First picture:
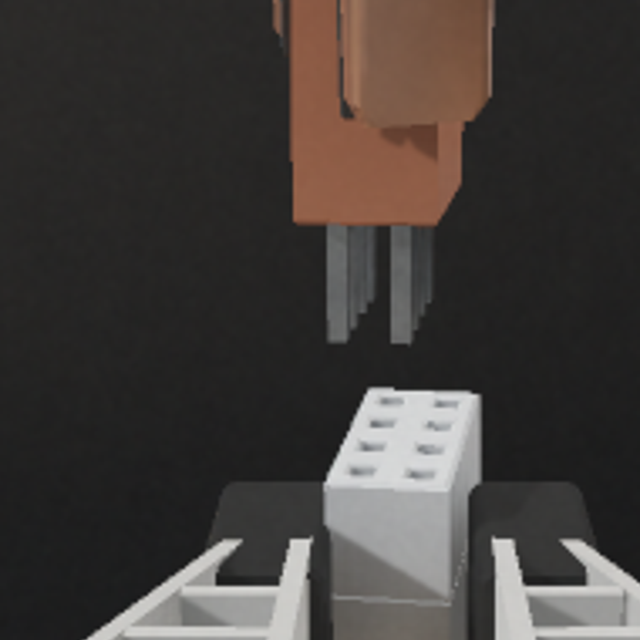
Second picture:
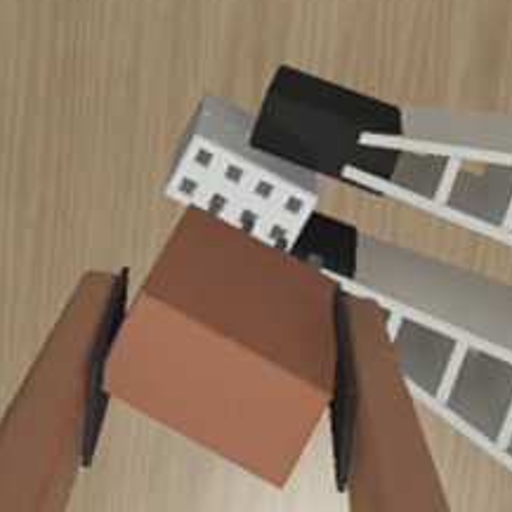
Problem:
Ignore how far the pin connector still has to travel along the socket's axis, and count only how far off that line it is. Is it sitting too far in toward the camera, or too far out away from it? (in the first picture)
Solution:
Too far in toward the camera

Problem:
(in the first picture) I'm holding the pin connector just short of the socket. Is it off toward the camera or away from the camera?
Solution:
It's off toward the camera.

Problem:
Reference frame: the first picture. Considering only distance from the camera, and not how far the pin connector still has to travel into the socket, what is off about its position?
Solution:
It is too close to the camera

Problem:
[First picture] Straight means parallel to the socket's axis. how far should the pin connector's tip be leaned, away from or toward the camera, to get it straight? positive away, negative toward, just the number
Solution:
+7°

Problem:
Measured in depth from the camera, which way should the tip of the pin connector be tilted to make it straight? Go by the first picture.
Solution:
Away from the camera

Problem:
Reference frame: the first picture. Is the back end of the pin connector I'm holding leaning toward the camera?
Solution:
No.

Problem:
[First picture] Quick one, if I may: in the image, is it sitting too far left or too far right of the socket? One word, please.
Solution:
left
